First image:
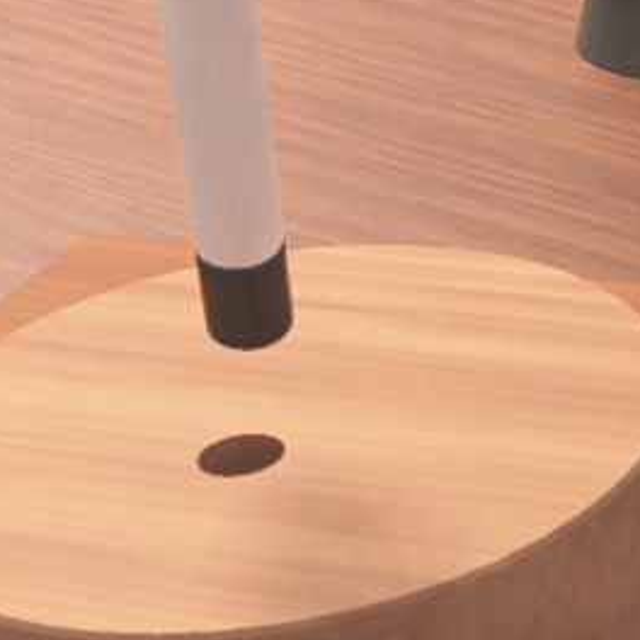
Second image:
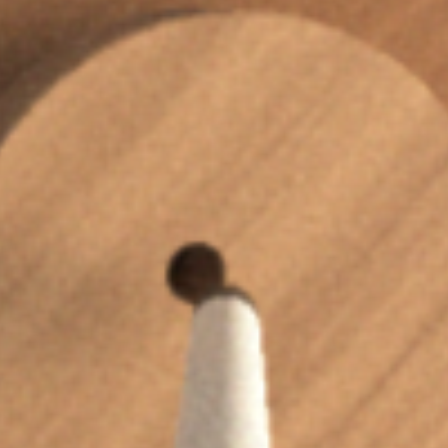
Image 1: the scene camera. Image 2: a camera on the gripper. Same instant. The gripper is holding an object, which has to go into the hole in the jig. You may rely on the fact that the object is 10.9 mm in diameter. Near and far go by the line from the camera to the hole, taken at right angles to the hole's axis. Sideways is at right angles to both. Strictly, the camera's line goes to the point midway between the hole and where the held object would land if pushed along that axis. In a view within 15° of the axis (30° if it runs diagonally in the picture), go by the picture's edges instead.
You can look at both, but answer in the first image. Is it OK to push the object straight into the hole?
Not yet. Swing the object's tail end 18 deg away from the viewer, pivoting on its leading end. Move the object 4.1 mm to the left and 0.6 mm toward the viewer. Then slide it straight in.

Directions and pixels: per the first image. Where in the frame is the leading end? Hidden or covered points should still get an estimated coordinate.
(250, 326)

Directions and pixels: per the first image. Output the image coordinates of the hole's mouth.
(241, 455)

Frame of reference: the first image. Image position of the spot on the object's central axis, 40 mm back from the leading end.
(215, 71)

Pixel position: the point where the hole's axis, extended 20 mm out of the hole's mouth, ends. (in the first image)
(214, 313)

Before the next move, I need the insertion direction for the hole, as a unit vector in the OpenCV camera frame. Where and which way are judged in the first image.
[0.10, 0.87, 0.49]

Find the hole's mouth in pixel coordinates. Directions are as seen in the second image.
(196, 273)

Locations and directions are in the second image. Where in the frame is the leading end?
(225, 314)

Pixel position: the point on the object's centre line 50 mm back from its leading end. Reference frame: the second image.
(223, 377)

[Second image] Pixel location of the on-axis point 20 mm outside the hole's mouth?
(230, 293)

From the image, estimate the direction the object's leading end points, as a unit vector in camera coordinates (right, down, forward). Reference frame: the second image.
[0.01, -0.10, 1.00]

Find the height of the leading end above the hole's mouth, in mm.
17.2 mm

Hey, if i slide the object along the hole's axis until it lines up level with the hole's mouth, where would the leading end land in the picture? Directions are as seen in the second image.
(195, 296)

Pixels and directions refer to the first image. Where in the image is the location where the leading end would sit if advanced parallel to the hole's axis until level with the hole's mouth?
(272, 447)
